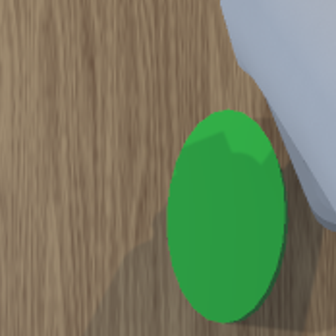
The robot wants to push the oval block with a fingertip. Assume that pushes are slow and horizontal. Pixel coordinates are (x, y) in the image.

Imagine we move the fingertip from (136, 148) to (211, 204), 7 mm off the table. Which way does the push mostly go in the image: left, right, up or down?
right

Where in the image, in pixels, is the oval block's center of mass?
(228, 217)

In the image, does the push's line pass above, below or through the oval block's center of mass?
Through it

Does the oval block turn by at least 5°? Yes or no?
No
